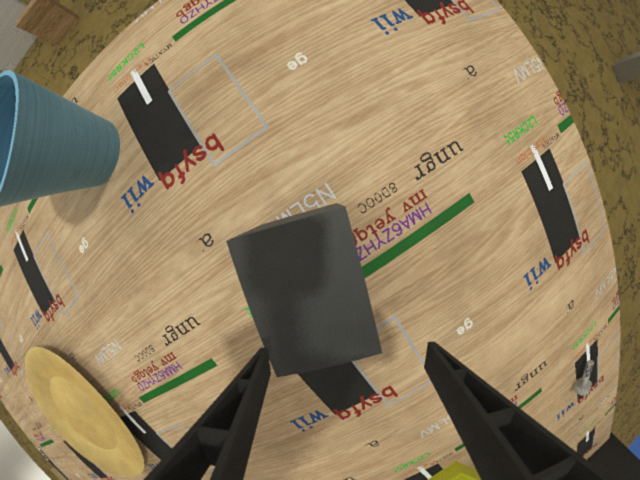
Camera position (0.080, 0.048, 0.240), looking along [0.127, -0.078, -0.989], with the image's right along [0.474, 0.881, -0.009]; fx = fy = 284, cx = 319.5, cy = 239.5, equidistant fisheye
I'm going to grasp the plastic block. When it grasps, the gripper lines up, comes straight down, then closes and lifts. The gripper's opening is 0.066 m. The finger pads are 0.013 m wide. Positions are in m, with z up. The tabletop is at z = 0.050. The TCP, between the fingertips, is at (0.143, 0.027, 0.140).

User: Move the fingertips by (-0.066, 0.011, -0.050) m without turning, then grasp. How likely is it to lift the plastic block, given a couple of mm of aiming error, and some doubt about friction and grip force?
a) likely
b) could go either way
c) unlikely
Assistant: c
